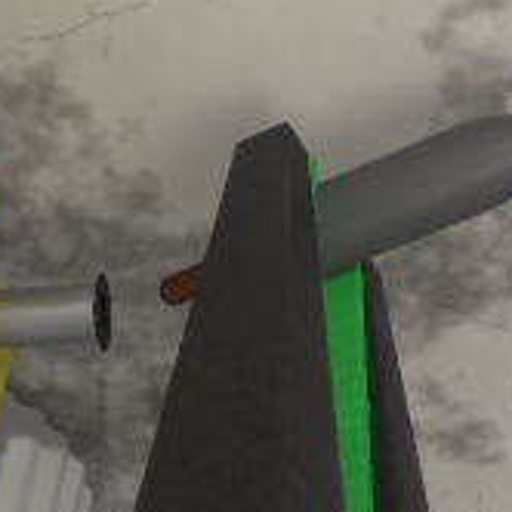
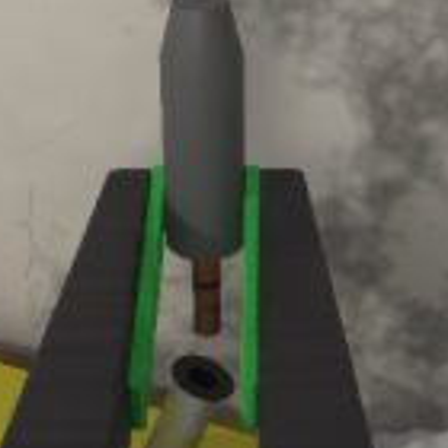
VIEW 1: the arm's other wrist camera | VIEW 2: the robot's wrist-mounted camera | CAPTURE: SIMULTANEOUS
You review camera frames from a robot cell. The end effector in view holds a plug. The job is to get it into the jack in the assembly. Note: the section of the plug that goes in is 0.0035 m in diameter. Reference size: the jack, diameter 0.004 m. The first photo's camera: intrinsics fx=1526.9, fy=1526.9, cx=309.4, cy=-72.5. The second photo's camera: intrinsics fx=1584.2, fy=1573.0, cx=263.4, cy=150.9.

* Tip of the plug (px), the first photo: (164, 294)
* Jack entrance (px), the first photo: (103, 312)
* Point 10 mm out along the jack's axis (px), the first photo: (191, 306)
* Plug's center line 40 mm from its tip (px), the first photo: (493, 159)
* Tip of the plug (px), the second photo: (207, 331)
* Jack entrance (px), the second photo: (203, 378)
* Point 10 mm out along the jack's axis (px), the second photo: (229, 320)
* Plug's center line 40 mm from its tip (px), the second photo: (201, 47)
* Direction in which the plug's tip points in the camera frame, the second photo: [0.00, 0.86, 0.50]
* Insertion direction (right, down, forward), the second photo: [-0.35, 0.80, 0.49]
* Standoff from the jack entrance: 7.3 mm
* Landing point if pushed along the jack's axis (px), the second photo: (188, 374)
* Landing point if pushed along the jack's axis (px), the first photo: (100, 298)
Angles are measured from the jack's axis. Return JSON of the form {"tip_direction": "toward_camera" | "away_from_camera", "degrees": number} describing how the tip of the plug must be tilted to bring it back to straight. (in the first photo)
{"tip_direction": "toward_camera", "degrees": 12}
